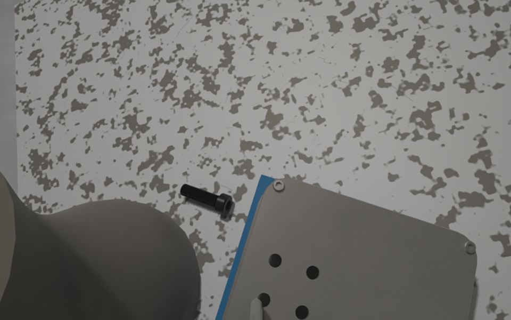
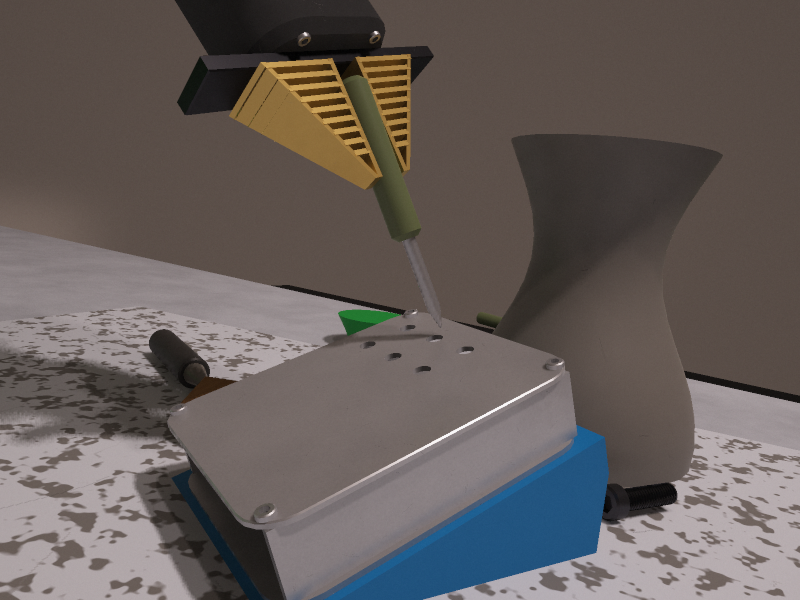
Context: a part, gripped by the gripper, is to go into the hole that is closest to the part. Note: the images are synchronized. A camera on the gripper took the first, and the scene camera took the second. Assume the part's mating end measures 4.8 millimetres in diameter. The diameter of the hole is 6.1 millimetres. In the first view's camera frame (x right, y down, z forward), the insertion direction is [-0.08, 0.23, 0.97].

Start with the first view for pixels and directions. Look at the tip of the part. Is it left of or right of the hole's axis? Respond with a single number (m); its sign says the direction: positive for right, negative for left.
-0.0034
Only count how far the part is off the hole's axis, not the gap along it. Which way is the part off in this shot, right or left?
It's off to the left.
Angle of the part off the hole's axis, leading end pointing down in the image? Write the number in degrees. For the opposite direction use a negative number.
-16
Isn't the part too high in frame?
Yes
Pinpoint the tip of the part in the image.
x=256, y=298
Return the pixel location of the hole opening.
x=263, y=300
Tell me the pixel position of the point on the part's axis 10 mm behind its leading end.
x=256, y=307
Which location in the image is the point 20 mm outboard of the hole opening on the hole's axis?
x=268, y=304
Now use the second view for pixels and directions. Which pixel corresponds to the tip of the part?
x=441, y=327
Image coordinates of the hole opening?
x=434, y=338
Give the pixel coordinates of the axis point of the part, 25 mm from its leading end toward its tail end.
x=416, y=261
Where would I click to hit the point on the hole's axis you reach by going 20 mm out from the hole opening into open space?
x=424, y=285
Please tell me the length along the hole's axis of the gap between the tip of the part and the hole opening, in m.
0.0027
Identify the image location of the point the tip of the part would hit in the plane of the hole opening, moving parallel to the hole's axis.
x=442, y=334
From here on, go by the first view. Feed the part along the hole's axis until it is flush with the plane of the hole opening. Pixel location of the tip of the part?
x=255, y=297
